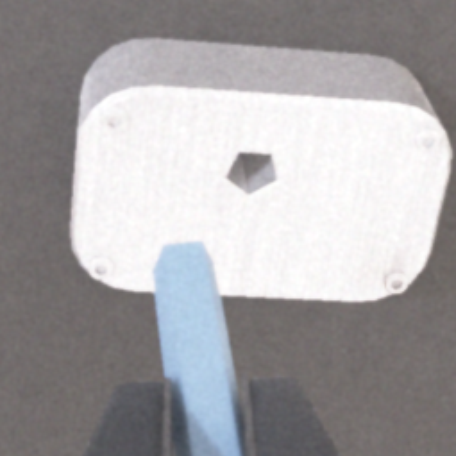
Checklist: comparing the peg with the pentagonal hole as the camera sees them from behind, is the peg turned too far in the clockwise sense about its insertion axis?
No
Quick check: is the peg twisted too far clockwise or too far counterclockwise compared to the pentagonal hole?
counterclockwise
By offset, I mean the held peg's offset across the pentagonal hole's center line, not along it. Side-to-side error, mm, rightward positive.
-12 mm
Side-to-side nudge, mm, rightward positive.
12 mm
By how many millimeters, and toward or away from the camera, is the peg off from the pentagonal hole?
9 mm toward the camera.
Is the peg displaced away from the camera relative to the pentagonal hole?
No
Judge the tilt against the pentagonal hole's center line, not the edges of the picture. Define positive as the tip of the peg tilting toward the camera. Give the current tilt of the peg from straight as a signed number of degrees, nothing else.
13.8
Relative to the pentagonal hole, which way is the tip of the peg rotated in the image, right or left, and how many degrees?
Left, 2.3 degrees
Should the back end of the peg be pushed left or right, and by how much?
Left, 2.3°
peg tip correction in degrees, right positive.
2.3
